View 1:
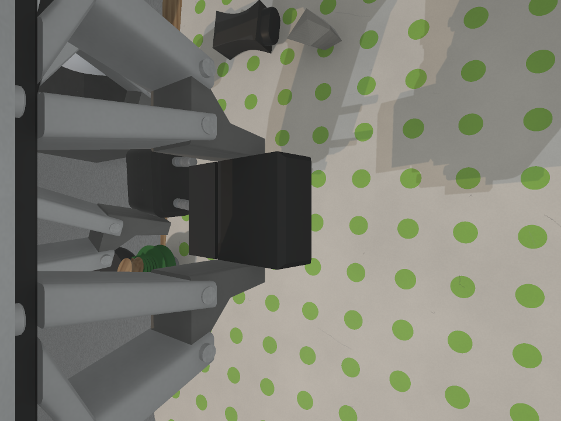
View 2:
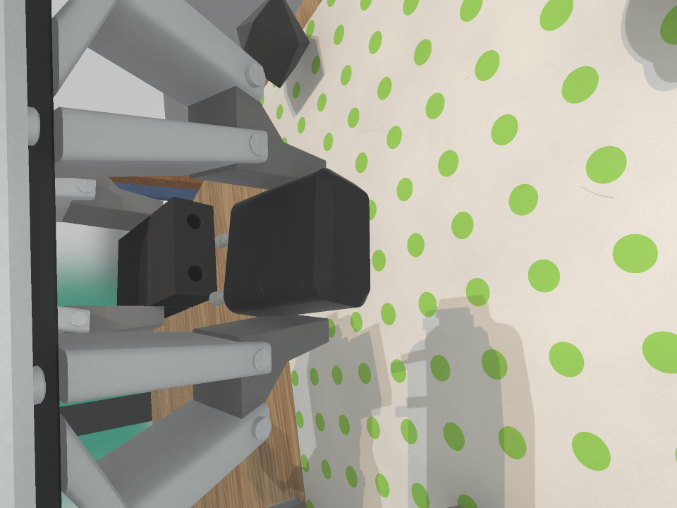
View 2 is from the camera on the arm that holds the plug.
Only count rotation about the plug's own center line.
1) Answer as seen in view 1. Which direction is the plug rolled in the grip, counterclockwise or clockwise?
Counterclockwise

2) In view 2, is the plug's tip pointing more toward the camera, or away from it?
Away

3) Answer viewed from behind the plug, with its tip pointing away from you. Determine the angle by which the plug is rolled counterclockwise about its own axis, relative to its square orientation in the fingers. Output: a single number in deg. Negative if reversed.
-14.3
